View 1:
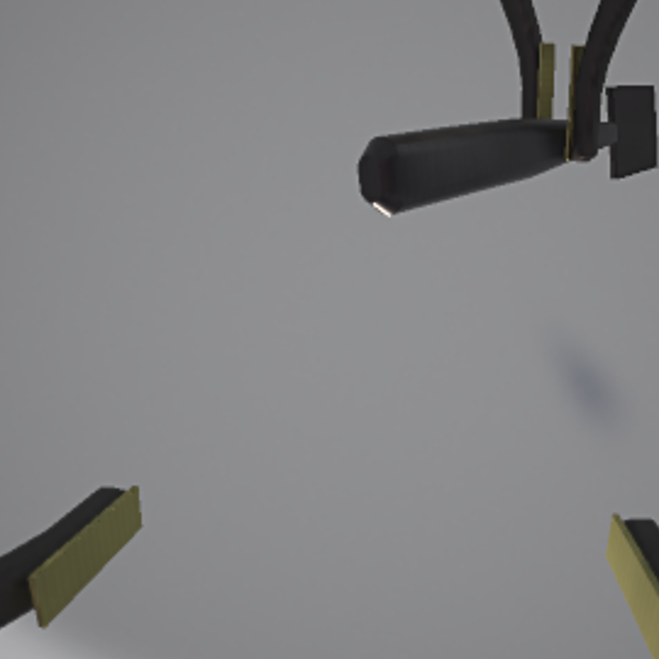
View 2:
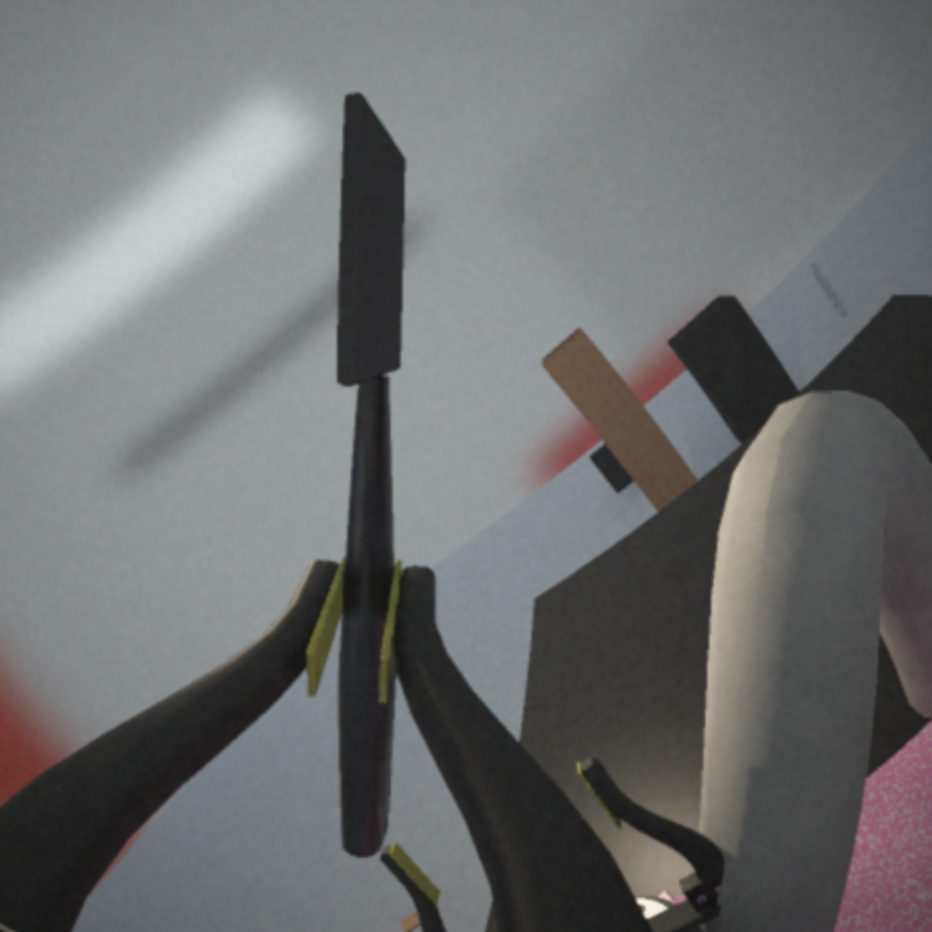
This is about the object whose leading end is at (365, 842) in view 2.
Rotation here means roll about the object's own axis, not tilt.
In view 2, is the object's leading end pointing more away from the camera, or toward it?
away
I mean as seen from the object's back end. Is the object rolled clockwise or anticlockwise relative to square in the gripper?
clockwise
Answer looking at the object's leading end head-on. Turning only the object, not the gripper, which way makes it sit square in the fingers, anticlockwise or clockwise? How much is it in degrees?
8° clockwise
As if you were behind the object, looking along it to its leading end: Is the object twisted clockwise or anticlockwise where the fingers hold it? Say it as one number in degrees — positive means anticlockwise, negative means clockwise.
-8
